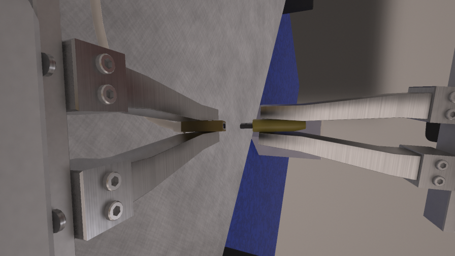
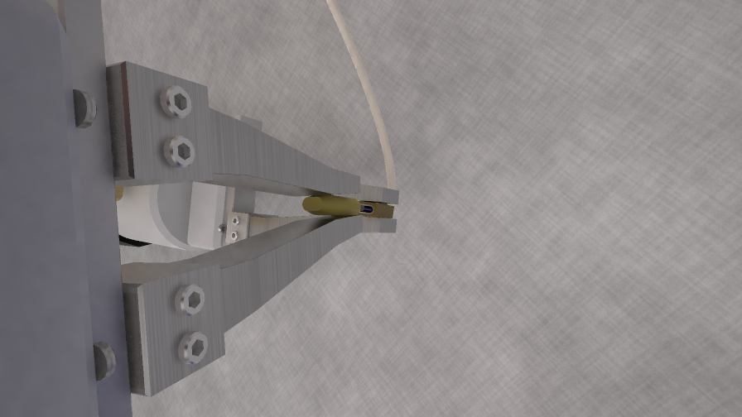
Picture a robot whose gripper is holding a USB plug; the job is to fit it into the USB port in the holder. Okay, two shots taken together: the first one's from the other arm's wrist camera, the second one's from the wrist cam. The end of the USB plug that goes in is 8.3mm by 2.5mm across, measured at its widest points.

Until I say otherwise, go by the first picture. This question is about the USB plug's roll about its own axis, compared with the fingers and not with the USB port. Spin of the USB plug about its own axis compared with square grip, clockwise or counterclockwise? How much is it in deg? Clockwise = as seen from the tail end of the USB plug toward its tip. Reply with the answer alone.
0 deg
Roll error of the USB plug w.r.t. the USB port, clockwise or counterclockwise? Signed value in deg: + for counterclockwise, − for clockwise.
10
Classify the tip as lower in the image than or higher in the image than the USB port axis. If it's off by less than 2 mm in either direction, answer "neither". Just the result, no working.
neither
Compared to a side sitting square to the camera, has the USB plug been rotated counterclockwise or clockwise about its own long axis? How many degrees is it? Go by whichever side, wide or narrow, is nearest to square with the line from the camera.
Hard to tell from this view: somewhere between 1 deg clockwise and 31 deg counterclockwise. I'd look again from closer, or from another side.
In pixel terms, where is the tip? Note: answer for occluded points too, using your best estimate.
[240, 125]
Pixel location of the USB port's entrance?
[224, 126]
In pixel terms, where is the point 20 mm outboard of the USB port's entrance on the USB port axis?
[259, 125]
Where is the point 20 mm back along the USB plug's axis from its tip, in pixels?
[276, 125]
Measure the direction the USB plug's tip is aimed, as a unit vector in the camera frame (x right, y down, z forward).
[-0.99, 0.02, 0.14]
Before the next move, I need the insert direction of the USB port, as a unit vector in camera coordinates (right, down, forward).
[-0.99, 0.02, 0.14]
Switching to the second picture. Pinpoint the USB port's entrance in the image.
[363, 208]
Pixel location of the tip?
[355, 208]
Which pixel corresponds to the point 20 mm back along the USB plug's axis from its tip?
[333, 205]
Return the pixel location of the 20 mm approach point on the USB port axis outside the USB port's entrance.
[344, 206]
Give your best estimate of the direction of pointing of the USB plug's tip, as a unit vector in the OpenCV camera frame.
[0.35, 0.04, 0.94]
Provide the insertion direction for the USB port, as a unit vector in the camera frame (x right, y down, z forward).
[0.35, 0.04, 0.94]
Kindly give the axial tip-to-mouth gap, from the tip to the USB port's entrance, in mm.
9
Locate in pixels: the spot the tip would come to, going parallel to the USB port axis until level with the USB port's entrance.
[363, 208]
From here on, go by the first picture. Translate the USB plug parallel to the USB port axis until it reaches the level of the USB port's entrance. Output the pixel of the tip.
[224, 126]
